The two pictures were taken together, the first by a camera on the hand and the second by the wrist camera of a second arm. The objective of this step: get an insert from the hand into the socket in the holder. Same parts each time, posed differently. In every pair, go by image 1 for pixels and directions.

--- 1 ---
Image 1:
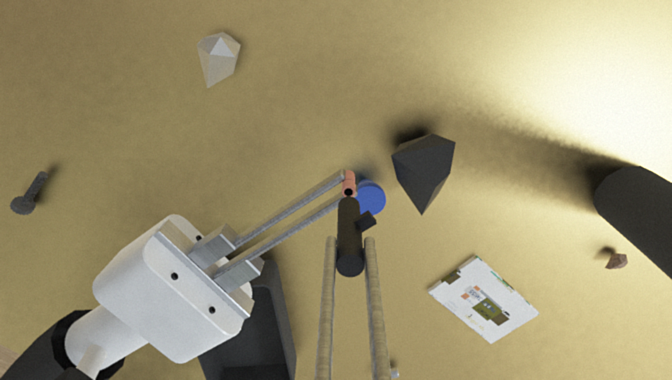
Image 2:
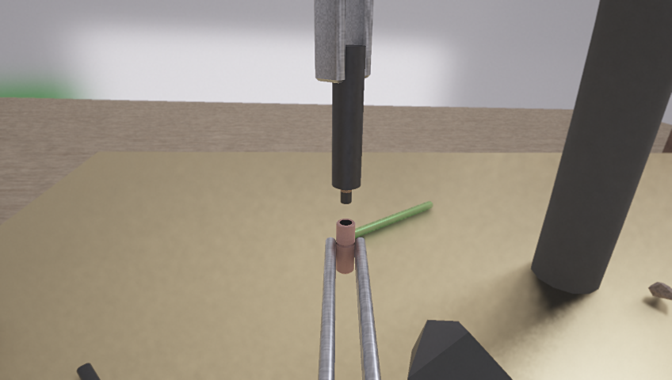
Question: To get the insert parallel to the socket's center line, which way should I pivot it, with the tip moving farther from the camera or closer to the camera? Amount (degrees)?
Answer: 0.0°

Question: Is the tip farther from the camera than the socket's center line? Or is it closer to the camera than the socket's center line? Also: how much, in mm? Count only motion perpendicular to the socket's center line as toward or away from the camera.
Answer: Closer, 0.2 mm
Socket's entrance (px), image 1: (348, 192)
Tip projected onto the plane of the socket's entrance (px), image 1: (348, 191)

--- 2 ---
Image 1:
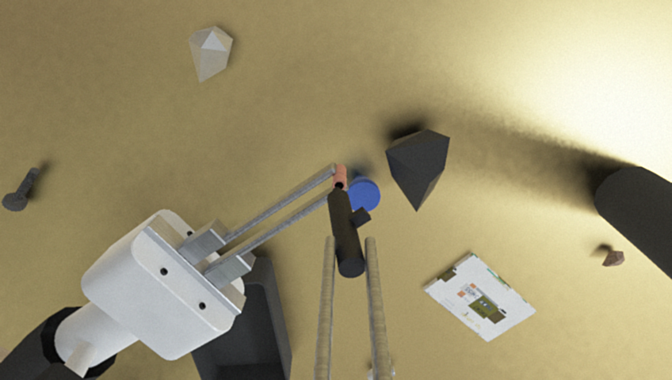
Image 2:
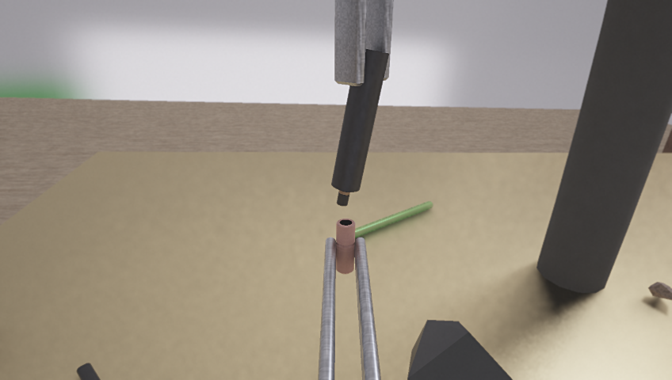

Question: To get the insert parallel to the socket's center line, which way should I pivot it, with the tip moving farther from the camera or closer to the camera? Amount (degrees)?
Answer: Farther, 6.4°

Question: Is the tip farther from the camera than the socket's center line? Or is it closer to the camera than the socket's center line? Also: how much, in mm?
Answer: Closer, 1.1 mm
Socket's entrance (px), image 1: (339, 185)
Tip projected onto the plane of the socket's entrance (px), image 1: (336, 183)

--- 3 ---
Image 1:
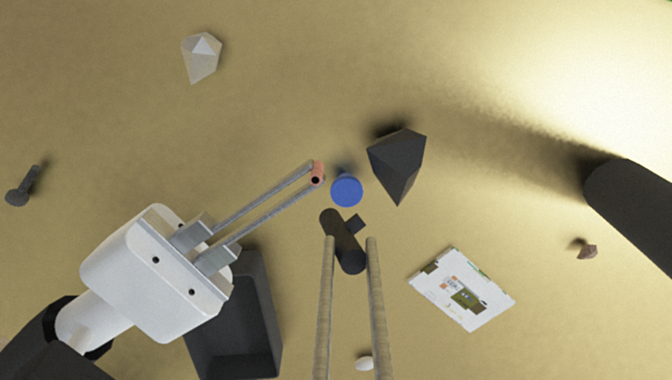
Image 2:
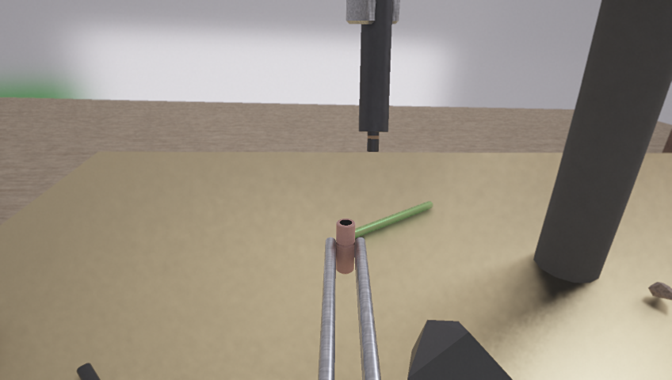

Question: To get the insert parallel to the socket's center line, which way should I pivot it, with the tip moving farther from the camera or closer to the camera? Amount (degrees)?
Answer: Closer, 11.0°

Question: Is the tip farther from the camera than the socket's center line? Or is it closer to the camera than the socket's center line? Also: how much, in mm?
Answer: Farther, 5.3 mm
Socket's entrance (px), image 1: (315, 180)
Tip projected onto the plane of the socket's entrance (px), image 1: (328, 189)

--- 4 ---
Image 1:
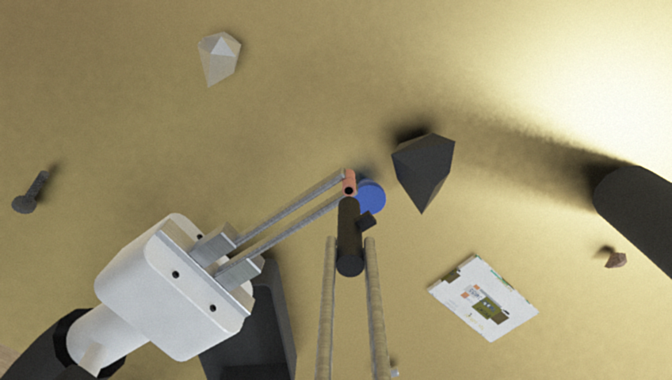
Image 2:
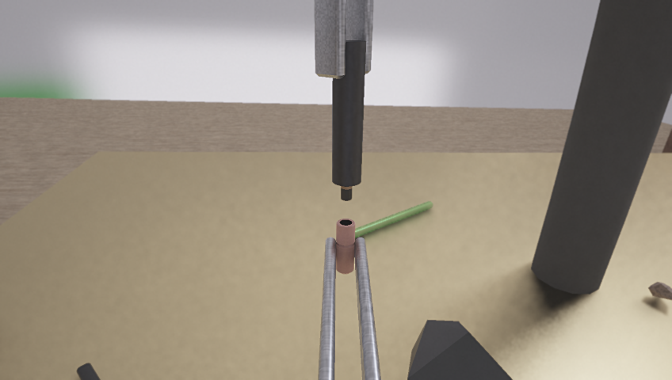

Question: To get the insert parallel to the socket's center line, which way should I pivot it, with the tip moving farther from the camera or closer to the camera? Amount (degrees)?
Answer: 0.0°

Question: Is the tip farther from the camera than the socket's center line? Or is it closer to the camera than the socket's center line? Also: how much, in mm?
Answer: 0.0 mm
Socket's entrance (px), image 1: (348, 190)
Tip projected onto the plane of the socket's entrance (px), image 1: (348, 190)

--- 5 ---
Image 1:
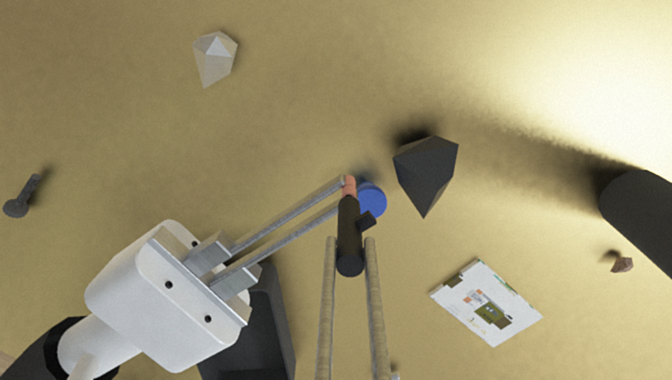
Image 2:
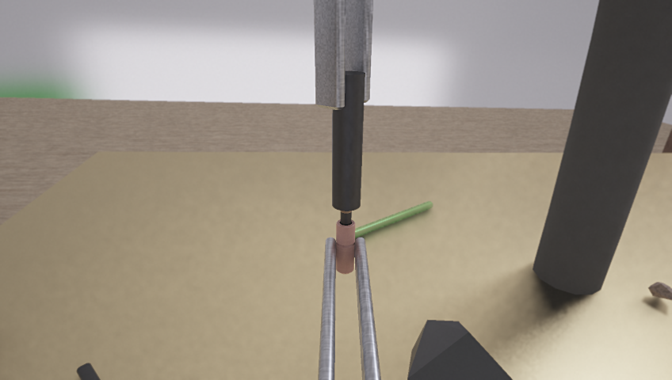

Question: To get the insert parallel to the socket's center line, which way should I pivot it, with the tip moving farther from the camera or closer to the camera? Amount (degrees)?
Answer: 0.0°

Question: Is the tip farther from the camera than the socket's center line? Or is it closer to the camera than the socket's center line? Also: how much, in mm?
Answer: 0.0 mm
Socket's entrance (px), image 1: (348, 198)
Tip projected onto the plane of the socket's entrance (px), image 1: (348, 198)

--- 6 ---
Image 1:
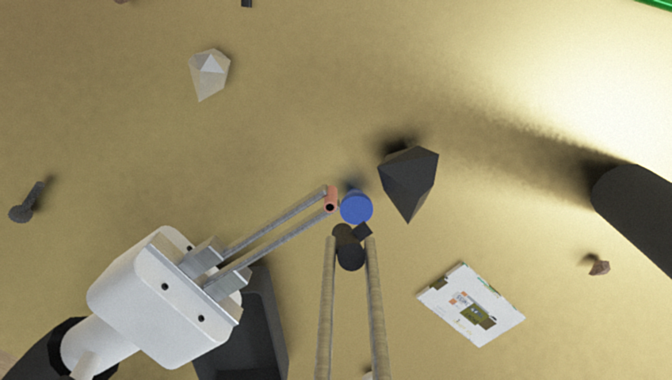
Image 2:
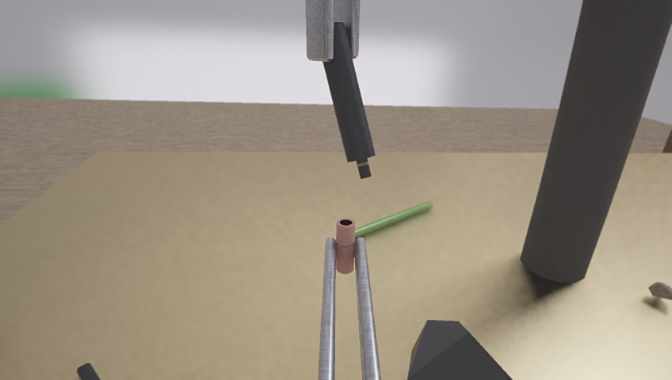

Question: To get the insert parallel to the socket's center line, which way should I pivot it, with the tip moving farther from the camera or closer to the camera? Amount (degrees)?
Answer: Closer, 21.7°

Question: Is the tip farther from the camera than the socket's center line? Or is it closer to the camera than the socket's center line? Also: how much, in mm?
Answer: Farther, 4.3 mm
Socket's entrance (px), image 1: (329, 207)
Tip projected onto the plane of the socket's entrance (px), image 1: (341, 214)
